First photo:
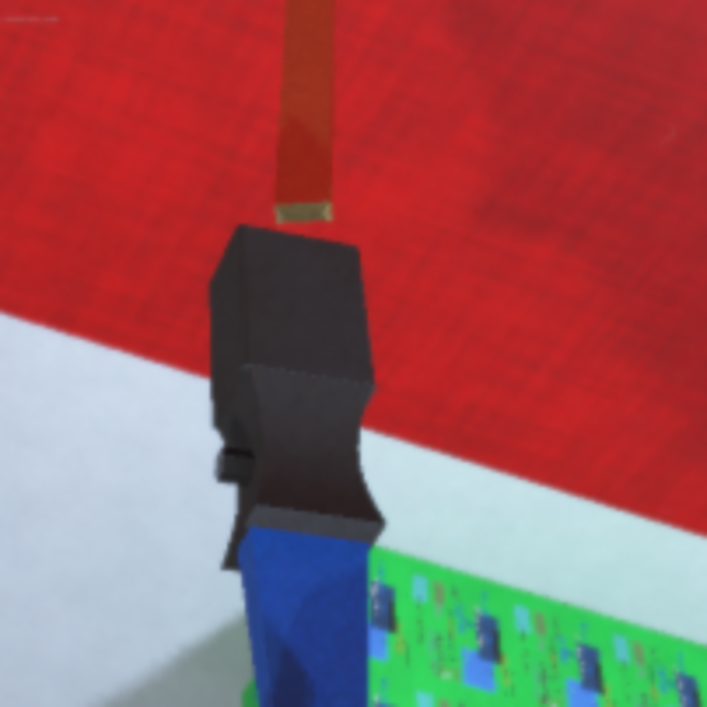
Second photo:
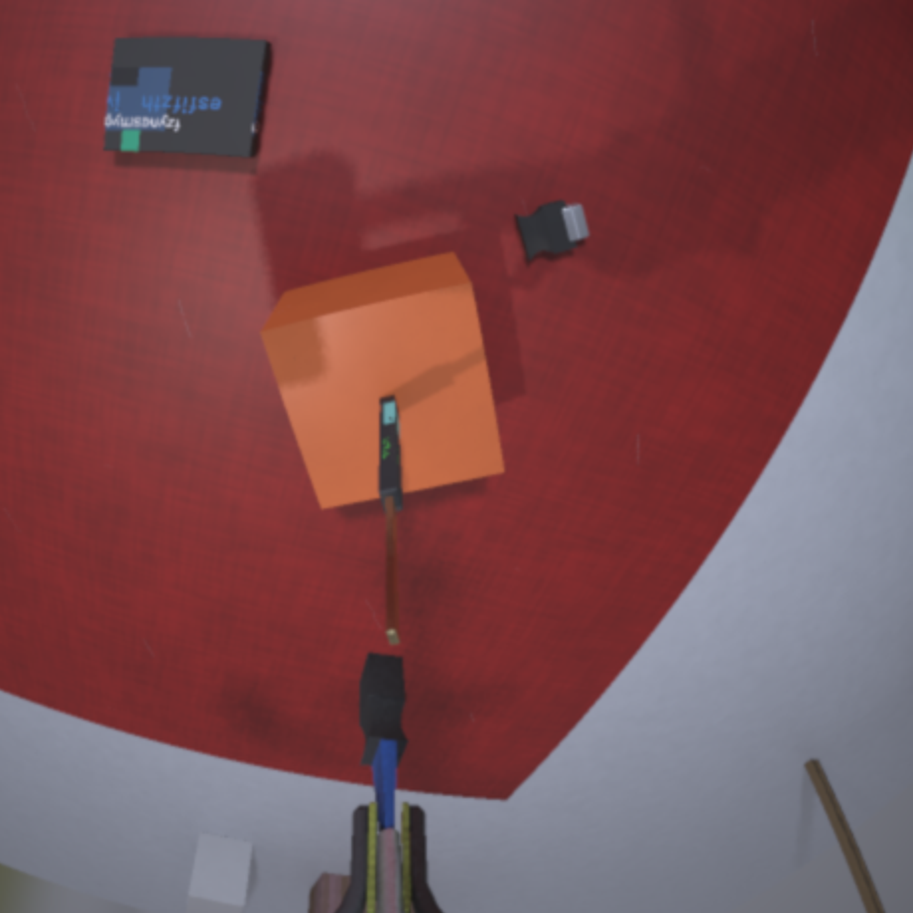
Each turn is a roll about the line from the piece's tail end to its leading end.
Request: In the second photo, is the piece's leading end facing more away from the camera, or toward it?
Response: away
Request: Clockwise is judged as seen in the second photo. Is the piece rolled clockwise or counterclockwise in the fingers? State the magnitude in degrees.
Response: clockwise, 12.5°
